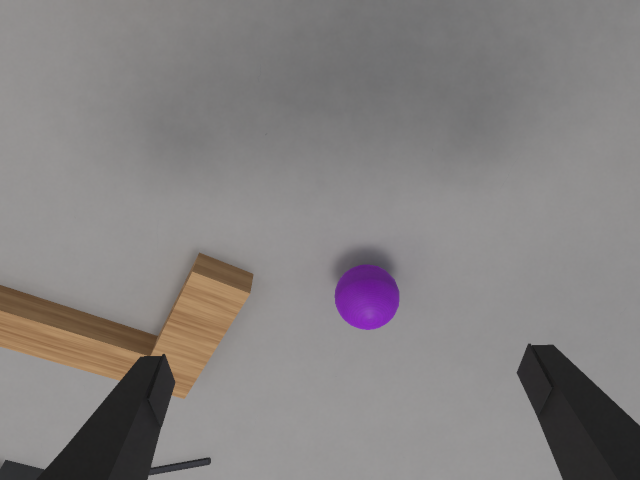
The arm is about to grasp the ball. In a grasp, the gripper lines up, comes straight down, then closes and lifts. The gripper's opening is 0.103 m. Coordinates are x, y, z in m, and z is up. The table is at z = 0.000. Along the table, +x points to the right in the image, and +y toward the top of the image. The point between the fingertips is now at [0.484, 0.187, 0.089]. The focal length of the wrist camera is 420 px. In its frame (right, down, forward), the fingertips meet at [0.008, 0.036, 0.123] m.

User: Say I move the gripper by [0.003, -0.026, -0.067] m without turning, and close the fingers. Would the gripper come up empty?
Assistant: Yes.

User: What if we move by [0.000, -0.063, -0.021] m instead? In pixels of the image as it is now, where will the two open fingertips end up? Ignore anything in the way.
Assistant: [215, 420] and [459, 413]
